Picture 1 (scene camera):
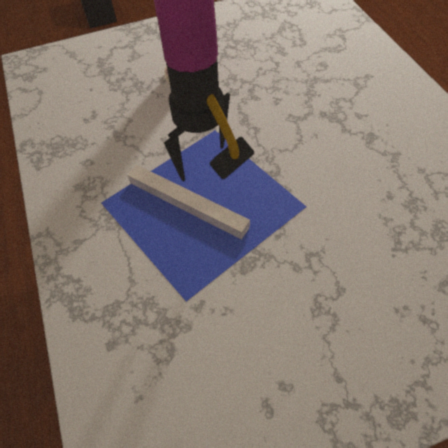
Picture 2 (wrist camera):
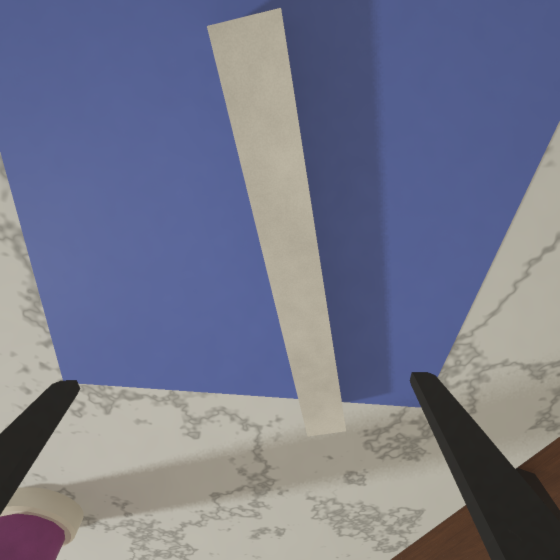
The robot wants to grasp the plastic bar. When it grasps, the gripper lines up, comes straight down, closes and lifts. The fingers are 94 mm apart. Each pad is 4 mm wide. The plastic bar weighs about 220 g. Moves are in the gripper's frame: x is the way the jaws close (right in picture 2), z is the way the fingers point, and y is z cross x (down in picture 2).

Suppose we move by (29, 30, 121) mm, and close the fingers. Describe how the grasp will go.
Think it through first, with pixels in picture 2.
Open fingertips: (234, 272) and (380, 269)
Their height above the table: 14 mm
Way in: clear.
The fingers overlap it by 13 mm from their tips.
Width at the pads: 32 mm
Once gripped, the pads press on it about 10° from head-on.
Weight: about 220 g
Center of mass: (297, 281), 9 mm horizontally from the middle of where it's gripped
The pads can hold that.
Answer: It's held firmly, and lifts cleanly.

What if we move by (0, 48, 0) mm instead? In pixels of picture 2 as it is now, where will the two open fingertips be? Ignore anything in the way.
(121, 482) and (386, 475)

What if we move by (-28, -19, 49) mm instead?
(54, 252) and (300, 246)

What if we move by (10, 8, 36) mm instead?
(158, 327) and (401, 322)

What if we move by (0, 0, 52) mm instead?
(141, 289) and (366, 284)

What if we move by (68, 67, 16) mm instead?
(308, 466) and (530, 461)

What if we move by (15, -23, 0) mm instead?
(112, 317) and (487, 308)

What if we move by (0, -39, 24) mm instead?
(78, 224) and (404, 217)
